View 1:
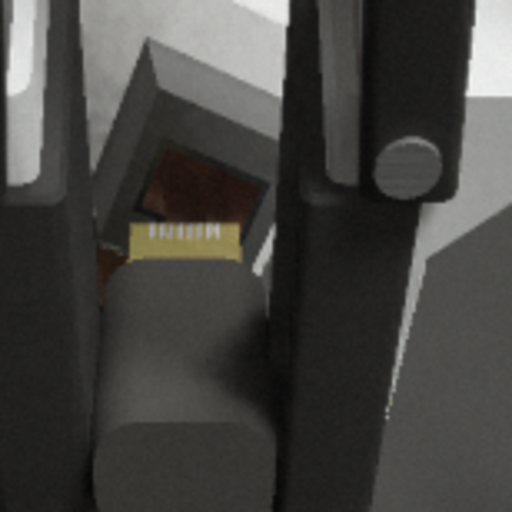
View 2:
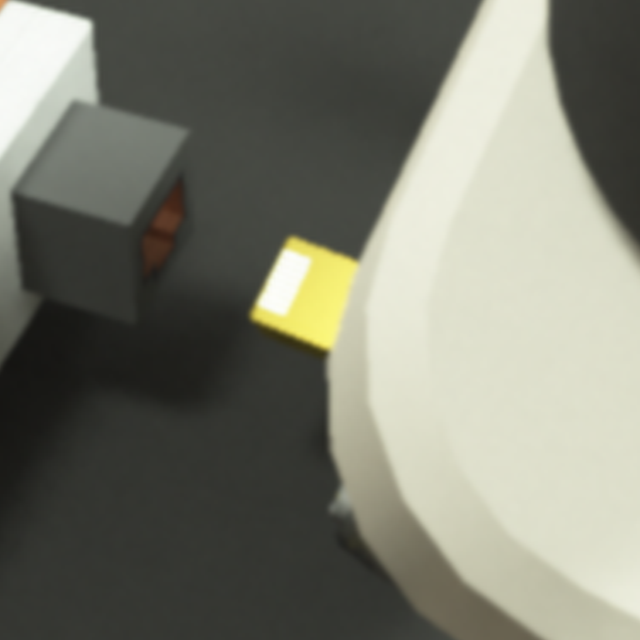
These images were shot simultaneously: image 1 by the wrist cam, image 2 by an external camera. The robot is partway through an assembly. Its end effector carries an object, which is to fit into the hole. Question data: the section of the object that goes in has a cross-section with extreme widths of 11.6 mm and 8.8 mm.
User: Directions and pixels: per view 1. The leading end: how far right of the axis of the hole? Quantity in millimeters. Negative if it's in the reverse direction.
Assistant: -3.3
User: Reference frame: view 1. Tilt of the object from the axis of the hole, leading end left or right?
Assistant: Right
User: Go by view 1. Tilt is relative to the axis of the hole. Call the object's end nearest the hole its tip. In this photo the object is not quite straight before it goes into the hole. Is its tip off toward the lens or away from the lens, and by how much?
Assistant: Away from the lens, 3.8°
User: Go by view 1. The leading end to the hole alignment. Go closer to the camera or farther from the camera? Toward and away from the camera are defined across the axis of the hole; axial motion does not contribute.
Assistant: Farther
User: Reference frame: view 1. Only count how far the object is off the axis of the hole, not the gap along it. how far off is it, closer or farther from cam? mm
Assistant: closer, 1.8 mm
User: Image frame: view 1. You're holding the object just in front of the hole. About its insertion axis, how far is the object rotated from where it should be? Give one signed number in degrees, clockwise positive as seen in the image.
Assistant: -24.1°
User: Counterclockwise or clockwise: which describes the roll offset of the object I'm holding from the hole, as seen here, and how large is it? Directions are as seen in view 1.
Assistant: Counterclockwise, 24.1°.
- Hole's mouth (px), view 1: [201, 196]
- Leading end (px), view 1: [185, 254]
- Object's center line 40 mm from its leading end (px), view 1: [184, 427]
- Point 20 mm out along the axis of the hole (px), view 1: [221, 271]
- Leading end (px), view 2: [274, 286]
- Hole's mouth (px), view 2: [163, 227]
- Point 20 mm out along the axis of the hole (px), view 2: [304, 268]
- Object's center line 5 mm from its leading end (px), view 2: [309, 299]
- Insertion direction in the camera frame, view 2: [-0.91, -0.21, 0.36]
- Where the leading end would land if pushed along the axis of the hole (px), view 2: [151, 250]
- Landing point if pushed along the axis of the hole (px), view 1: [170, 189]
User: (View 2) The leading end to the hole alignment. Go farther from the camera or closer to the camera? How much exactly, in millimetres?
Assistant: Farther, 2.0 mm
